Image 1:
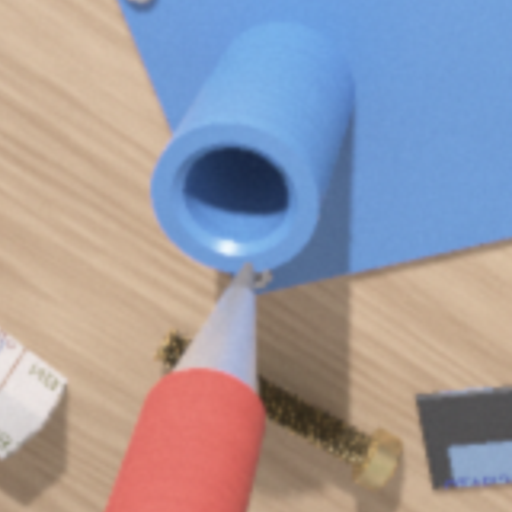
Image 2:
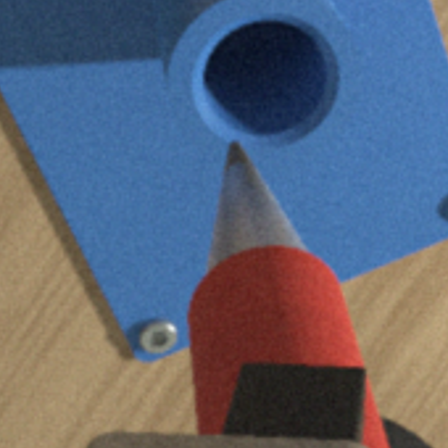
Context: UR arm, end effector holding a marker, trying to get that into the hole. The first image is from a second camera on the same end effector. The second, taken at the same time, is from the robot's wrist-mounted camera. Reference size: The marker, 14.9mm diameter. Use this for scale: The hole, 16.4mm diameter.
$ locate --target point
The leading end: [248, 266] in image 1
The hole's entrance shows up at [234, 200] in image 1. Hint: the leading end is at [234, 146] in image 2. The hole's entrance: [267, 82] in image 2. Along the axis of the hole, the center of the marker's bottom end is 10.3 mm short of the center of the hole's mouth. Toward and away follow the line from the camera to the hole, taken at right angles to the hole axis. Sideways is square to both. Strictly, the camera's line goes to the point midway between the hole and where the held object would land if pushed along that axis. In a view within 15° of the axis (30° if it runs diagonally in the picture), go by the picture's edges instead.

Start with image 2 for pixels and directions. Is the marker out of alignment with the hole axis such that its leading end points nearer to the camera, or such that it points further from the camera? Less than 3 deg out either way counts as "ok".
ok
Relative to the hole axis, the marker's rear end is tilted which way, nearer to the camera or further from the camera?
Further
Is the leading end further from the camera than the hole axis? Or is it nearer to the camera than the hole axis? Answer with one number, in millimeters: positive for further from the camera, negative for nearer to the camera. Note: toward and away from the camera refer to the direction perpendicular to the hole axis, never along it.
2.5
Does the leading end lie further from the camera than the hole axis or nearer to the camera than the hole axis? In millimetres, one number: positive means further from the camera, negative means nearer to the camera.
2.5
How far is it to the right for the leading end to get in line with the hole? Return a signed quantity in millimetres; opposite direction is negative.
6.3
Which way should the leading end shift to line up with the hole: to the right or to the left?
Right
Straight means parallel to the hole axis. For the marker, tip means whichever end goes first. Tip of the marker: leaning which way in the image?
Right
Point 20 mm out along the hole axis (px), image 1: [204, 265]
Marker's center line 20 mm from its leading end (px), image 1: [225, 345]
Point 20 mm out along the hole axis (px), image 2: [290, 144]
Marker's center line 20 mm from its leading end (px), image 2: [250, 229]
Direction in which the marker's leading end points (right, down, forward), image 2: [-0.25, -0.39, 0.89]
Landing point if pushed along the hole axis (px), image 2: [226, 114]
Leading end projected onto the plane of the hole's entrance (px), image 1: [261, 233]
